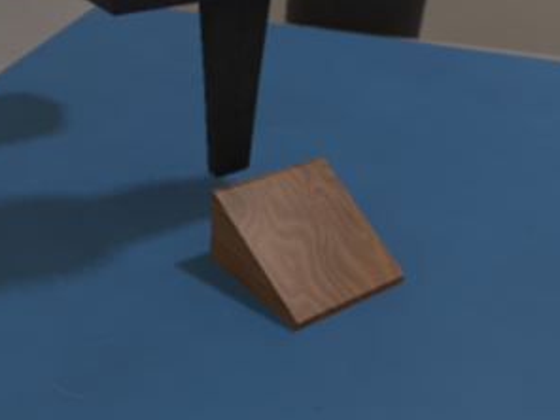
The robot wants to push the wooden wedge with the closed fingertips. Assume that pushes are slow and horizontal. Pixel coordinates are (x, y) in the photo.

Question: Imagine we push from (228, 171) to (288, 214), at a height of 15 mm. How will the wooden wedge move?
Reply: It slides along with almost no turn.
